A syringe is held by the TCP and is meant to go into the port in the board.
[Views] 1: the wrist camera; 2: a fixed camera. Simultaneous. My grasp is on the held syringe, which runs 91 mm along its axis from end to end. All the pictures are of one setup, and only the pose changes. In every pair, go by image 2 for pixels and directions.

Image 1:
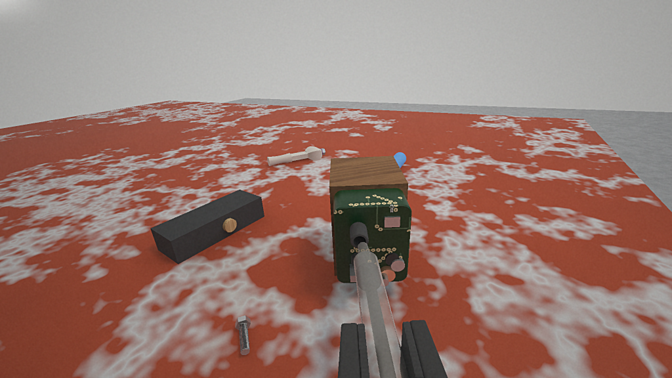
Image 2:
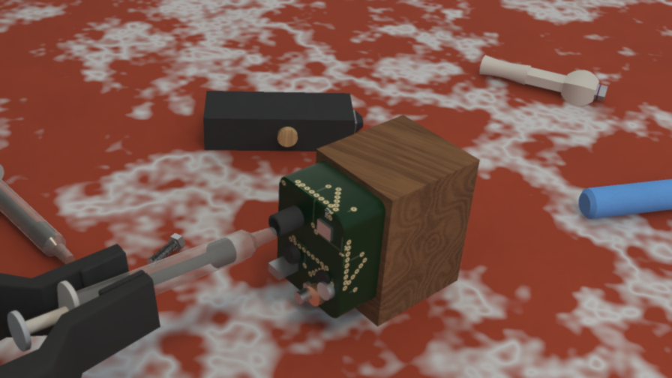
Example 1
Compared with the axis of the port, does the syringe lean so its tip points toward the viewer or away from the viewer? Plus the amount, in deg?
4.3 degrees away
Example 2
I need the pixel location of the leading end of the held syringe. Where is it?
x=273, y=232
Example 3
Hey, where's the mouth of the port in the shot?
x=274, y=226
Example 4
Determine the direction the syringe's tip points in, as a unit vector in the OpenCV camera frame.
[0.74, -0.27, 0.62]

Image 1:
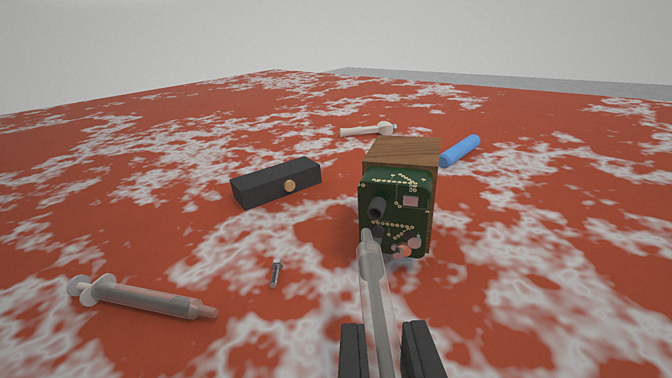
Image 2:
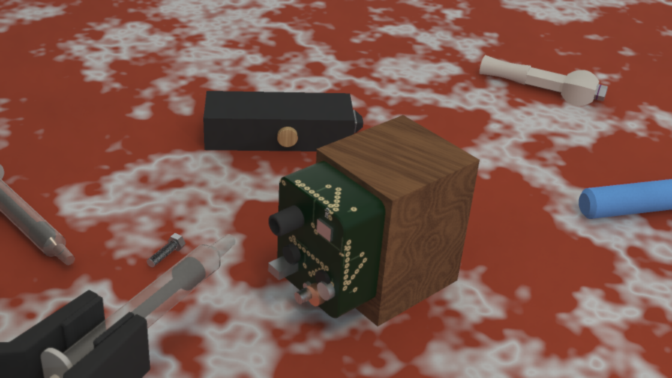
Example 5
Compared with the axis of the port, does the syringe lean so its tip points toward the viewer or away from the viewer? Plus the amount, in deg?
14.6 degrees away
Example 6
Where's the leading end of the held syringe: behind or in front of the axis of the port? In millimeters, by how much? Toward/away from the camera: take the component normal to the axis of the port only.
2 mm in front
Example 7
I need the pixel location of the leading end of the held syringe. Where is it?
x=230, y=239
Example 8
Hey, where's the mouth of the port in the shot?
x=274, y=226
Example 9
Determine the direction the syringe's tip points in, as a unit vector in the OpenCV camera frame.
[0.51, -0.45, 0.74]

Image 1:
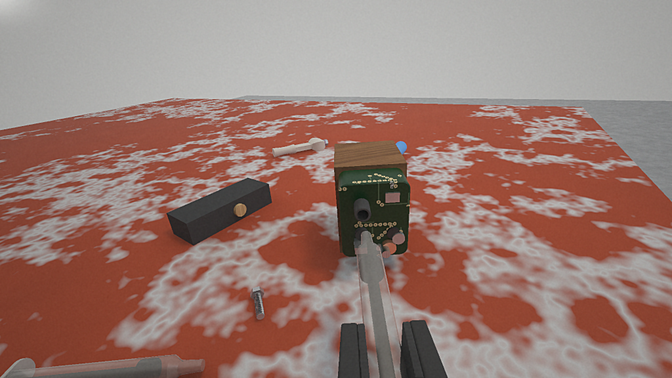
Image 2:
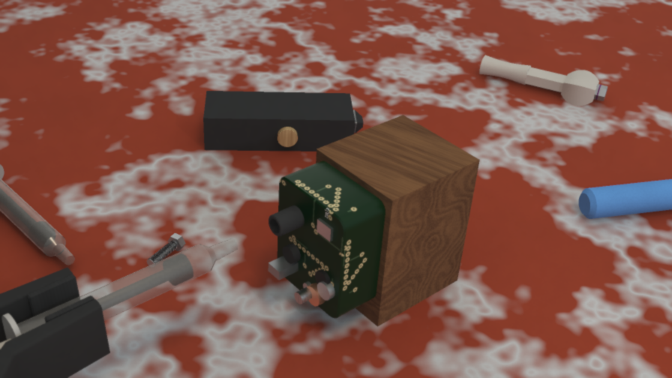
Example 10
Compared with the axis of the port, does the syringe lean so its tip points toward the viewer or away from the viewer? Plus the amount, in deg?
0.4 degrees toward
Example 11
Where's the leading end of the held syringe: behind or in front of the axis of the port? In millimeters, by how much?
0 mm
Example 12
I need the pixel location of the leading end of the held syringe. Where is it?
x=234, y=244
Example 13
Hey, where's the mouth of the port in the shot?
x=274, y=226
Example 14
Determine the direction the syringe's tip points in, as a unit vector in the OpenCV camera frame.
[0.76, -0.34, 0.56]

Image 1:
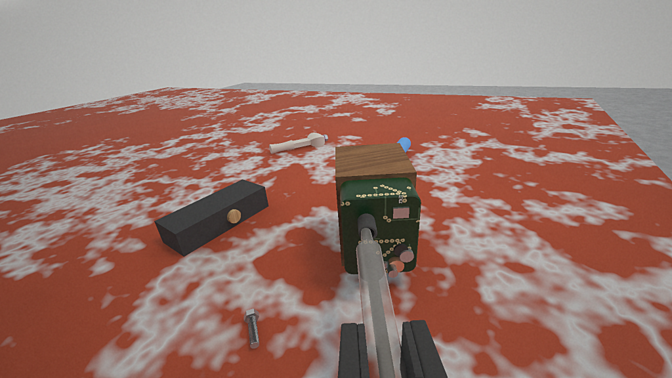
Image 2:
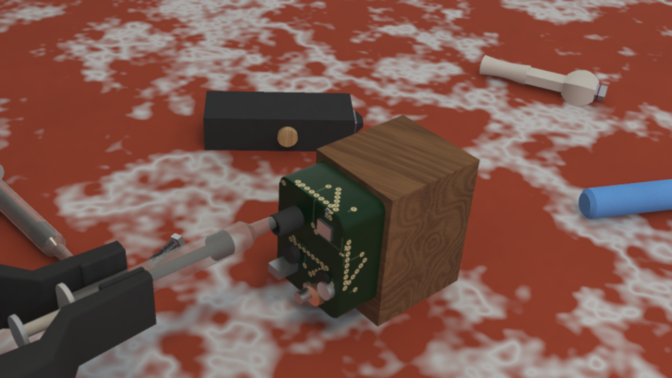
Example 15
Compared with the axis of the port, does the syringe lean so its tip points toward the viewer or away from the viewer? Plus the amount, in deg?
0.0 degrees
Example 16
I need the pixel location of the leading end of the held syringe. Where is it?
x=272, y=222
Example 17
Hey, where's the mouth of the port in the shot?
x=274, y=226
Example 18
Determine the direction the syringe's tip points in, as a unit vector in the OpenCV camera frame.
[0.76, -0.33, 0.56]

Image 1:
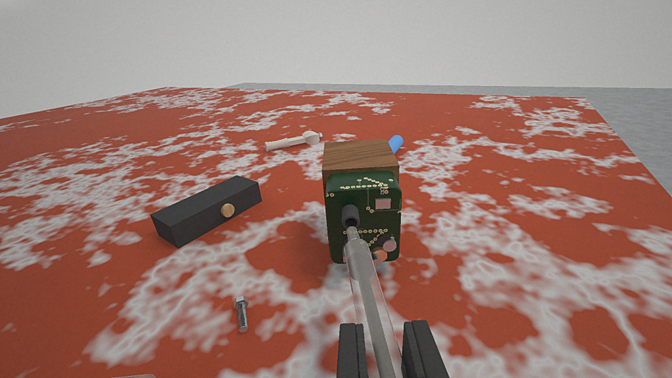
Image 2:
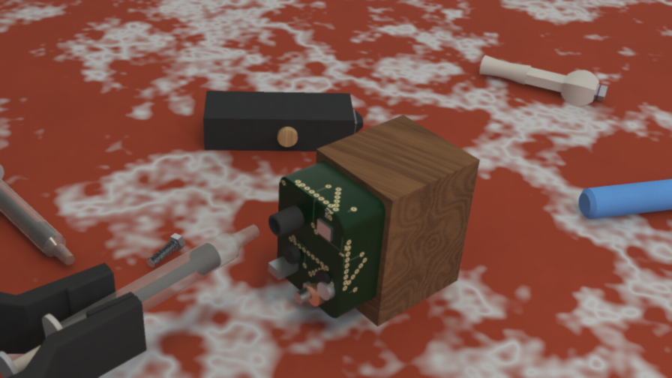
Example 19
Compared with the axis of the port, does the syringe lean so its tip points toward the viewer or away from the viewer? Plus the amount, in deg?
3.1 degrees away
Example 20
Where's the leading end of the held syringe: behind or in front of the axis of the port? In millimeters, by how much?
1 mm in front
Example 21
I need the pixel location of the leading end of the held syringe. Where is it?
x=255, y=230
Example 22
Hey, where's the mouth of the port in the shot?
x=274, y=226
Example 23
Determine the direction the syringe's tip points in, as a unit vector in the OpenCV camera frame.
[0.69, -0.40, 0.60]
